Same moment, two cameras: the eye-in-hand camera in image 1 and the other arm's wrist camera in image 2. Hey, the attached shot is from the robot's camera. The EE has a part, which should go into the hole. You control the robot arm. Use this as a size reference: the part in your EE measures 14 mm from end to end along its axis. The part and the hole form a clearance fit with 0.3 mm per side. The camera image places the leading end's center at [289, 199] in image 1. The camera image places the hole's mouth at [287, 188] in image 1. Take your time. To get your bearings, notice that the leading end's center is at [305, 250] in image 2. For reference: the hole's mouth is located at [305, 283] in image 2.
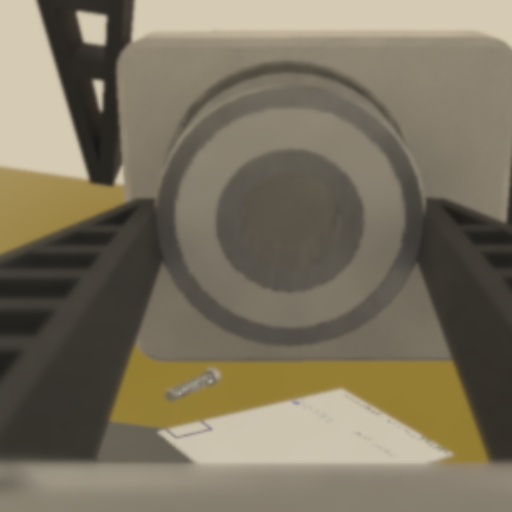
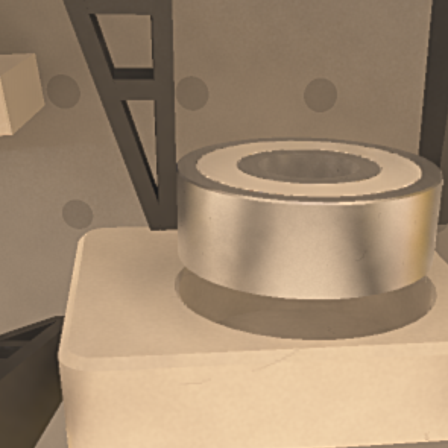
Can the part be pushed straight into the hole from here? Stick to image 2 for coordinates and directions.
Yes. It's lined up and straight, so slide it straight in.
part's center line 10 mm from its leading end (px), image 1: [289, 215]
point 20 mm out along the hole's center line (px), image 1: [288, 221]
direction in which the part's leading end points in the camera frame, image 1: [0.00, -0.33, 0.94]
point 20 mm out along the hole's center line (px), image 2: [310, 162]
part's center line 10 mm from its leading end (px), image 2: [307, 189]
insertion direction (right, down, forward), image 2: [-0.03, 0.89, 0.46]
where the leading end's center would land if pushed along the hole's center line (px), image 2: [303, 282]
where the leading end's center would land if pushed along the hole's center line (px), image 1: [289, 190]
